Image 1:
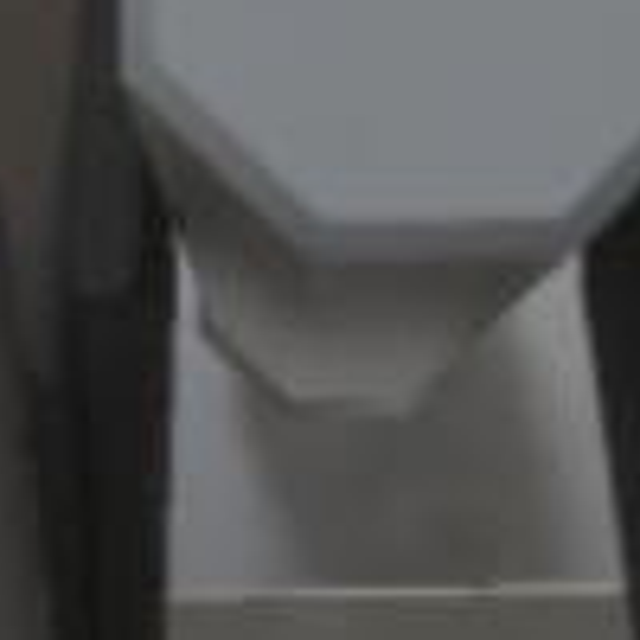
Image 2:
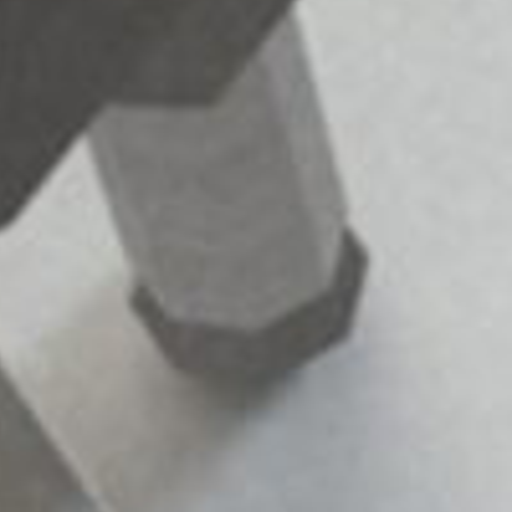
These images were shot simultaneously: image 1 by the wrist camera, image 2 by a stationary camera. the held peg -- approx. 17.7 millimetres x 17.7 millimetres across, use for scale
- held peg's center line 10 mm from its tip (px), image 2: (220, 178)
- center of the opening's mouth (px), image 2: (249, 278)
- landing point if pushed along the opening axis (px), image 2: (250, 278)
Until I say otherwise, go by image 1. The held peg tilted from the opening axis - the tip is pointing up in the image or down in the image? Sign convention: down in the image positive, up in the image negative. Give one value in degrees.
0
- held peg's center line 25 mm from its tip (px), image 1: (357, 220)
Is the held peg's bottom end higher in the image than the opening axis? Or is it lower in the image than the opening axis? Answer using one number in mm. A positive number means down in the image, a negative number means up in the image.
0
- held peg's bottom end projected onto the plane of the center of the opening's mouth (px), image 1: (344, 267)
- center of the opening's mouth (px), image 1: (344, 268)
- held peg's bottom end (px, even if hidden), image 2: (238, 238)
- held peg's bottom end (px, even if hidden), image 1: (346, 258)
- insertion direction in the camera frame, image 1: [0.06, 0.15, 0.99]
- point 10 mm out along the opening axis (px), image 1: (348, 255)
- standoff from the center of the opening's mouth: 7 mm
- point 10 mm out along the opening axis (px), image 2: (231, 219)
